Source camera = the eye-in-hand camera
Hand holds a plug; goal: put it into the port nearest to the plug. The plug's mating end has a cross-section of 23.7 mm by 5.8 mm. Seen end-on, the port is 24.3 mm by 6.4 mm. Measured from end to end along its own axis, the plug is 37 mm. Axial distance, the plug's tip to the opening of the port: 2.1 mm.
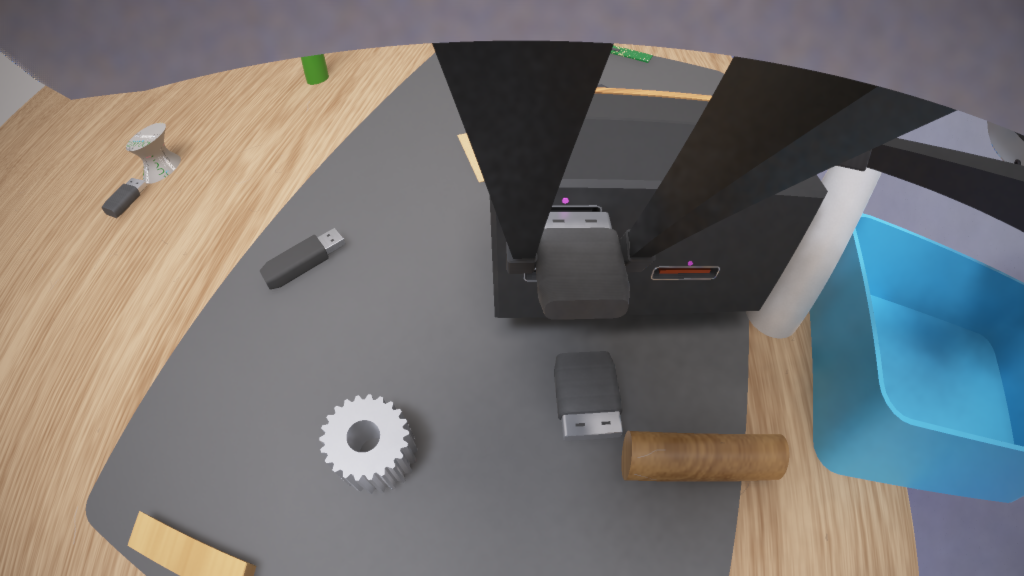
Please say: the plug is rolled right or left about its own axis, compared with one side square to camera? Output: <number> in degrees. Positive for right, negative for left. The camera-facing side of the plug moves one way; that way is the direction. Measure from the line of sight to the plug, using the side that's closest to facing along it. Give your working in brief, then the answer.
Across its tip, its midline runs from [536, 218] to [607, 218]
Square to the camera, that would run from [537, 223] to [608, 212]
So it's rolled about 12° right
Answer: 12

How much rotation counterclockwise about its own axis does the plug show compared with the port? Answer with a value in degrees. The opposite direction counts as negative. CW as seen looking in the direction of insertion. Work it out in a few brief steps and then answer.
Across its tip, its midline runs from [536, 218] to [607, 218]
Matched to the port, that would run from [536, 218] to [607, 218]
So it's rolled about 0°
Answer: 0

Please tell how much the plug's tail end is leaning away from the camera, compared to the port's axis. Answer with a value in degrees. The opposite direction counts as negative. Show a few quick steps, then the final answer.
Tip at [572, 218]
30 mm back along its center line: [583, 289]
If it were straight, that would be at [583, 289]
The difference has a component of 0.0 px farther from the camera
At about 2.15 px/mm, that's 0.0 / 2.15 = 0.0 mm
Its tail end leans asin(0.0 / 30) = 0° that way
Answer: 0

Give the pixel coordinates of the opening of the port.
[563, 213]

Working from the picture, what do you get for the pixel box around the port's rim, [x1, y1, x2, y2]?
[527, 206, 599, 221]

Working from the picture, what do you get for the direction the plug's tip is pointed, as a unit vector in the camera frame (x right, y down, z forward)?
[-0.02, -0.78, 0.63]

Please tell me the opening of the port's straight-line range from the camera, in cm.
15.9 cm

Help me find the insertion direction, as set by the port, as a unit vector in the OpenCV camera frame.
[-0.02, -0.78, 0.63]

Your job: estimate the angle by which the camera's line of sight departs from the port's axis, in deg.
43 degrees

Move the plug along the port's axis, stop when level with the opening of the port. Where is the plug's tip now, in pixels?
[571, 213]

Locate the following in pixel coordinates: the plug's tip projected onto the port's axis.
[564, 218]
